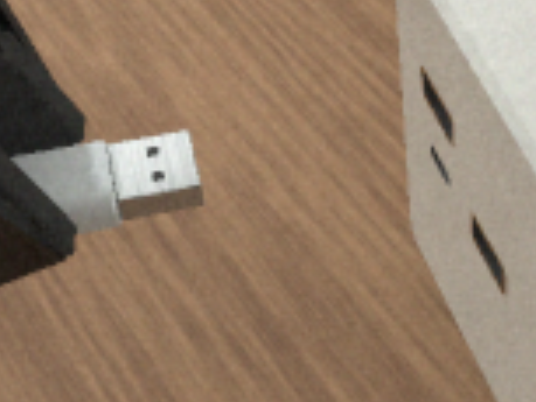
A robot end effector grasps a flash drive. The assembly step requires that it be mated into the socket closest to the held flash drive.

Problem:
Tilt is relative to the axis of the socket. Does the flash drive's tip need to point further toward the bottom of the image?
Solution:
No
